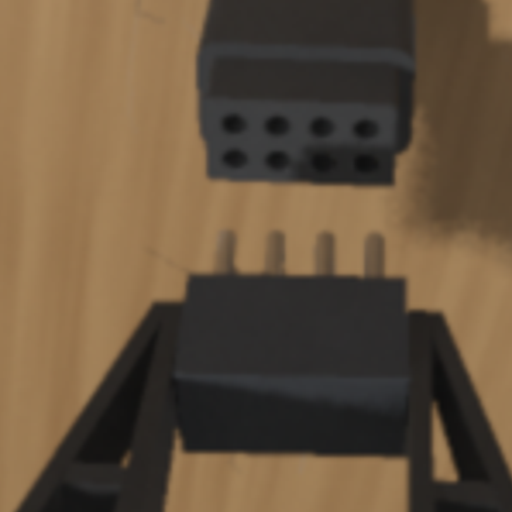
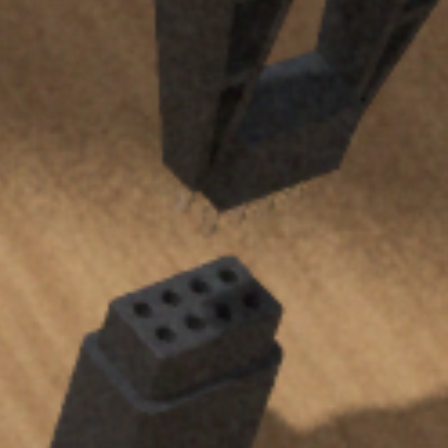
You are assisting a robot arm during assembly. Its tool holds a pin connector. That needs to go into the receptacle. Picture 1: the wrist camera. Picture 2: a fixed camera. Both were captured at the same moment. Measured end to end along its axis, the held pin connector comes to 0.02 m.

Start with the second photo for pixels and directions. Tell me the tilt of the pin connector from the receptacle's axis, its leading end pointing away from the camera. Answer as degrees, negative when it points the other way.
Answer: 1

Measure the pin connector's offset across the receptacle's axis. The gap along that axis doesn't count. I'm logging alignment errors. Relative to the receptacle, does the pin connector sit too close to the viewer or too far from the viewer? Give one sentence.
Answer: It sits too far from the viewer.

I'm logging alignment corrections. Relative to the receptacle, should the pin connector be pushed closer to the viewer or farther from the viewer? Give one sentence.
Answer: It should be pushed closer to the viewer.

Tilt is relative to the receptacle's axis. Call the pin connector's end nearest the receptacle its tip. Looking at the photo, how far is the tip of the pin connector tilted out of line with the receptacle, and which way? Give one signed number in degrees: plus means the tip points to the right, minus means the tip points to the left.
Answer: -3°
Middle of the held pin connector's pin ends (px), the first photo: [301, 255]
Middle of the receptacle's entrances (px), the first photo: [300, 145]
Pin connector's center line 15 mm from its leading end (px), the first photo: [294, 372]
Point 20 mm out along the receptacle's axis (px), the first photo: [287, 269]
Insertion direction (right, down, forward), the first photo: [0.07, -0.49, 0.87]
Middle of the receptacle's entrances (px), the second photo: [198, 303]
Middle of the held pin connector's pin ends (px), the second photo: [236, 204]
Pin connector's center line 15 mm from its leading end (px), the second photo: [269, 124]
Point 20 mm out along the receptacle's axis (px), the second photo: [233, 197]
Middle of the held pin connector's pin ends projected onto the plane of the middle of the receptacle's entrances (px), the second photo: [204, 300]
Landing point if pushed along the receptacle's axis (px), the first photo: [311, 145]
